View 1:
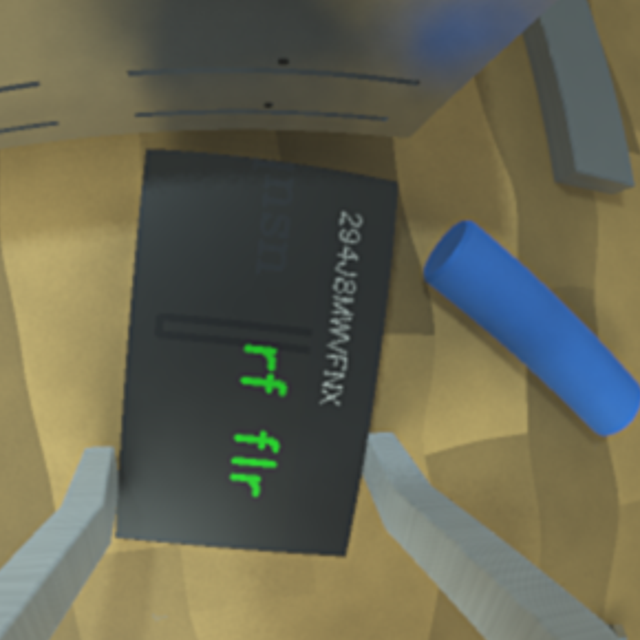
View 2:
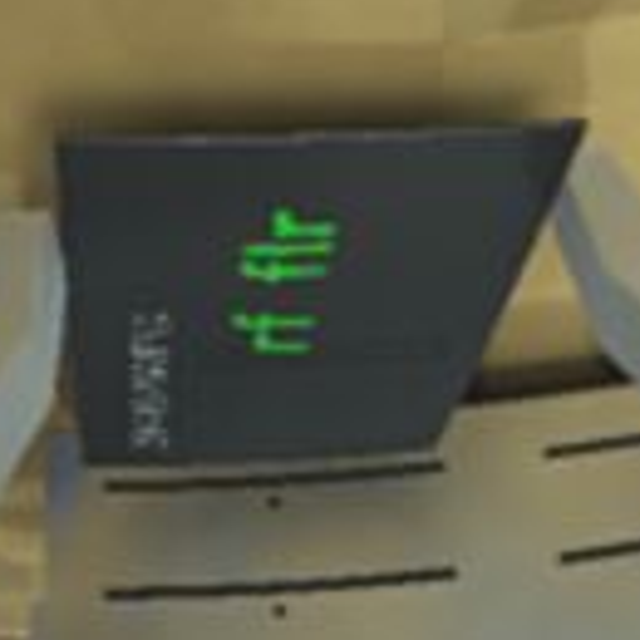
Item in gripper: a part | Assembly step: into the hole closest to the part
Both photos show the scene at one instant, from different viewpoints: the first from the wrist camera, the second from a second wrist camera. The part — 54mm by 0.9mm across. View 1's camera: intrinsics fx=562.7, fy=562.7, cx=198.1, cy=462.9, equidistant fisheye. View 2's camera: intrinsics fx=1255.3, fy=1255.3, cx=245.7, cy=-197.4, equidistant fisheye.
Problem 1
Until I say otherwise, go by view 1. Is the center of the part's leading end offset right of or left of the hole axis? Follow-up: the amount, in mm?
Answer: Right, 1.1 mm

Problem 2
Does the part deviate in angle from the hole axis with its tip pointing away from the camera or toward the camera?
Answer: Toward

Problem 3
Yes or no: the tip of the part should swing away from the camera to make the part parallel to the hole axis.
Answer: Yes

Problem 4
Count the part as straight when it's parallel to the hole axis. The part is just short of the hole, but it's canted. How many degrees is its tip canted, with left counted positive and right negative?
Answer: -9°

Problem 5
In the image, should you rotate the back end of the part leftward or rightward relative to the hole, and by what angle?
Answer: Rightward, 9°

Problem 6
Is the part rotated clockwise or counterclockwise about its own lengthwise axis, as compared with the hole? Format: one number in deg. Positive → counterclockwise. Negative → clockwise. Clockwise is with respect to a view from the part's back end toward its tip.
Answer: +2

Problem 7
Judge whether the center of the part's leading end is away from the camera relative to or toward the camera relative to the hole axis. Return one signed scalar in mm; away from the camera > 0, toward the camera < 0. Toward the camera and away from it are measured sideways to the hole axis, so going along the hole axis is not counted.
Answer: +0.6
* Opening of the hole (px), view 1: [265, 112]
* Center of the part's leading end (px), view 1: [275, 160]
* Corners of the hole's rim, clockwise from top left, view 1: [135, 113], [388, 117], [385, 121], [136, 117]
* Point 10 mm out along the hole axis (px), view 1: [269, 153]
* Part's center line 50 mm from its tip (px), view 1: [251, 392]
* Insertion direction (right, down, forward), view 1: [-0.05, -0.99, -0.16]
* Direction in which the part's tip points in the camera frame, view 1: [0.10, -0.96, -0.27]
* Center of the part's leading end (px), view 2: [261, 461]
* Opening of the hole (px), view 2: [273, 480]
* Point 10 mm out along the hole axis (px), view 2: [269, 465]
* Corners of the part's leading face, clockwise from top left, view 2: [92, 463], [424, 446], [425, 451], [92, 468]
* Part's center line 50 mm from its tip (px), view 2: [294, 309]
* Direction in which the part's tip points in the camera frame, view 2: [-0.07, 0.79, 0.61]
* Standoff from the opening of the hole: 11.7 mm
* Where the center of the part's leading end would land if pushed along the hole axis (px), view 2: [265, 479]
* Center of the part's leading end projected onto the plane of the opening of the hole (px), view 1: [271, 112]
